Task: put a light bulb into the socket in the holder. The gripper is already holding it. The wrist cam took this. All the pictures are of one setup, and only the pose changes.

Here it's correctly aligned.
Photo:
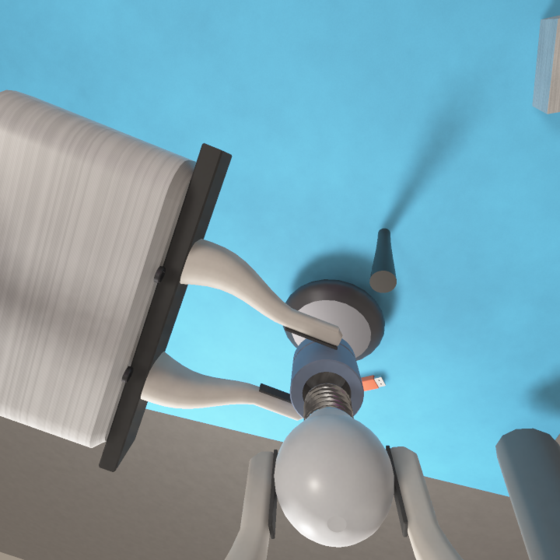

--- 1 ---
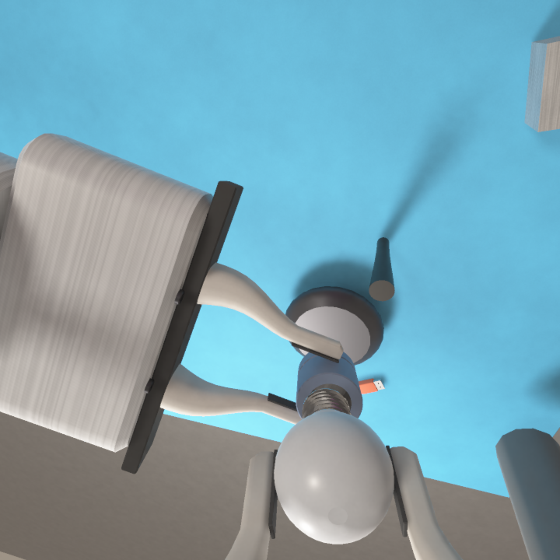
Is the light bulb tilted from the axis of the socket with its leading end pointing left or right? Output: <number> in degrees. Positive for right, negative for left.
-1

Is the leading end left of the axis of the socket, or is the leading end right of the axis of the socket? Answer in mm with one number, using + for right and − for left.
-1

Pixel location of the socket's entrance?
(329, 403)
